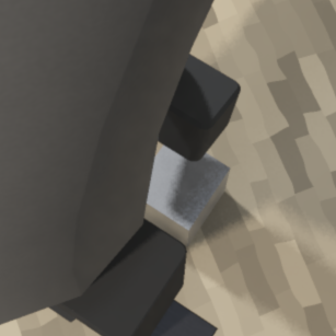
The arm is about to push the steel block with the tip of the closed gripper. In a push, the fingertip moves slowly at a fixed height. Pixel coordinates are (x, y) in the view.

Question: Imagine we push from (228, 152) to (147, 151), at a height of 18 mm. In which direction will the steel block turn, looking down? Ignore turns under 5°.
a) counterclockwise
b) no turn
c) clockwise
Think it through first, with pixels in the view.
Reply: In the view, it goes mostly left.
The center of mass is at (180, 191).
The push's line passes above the center of mass.
Pushing left, above the center of mass, turns it counterclockwise.
Answer: a
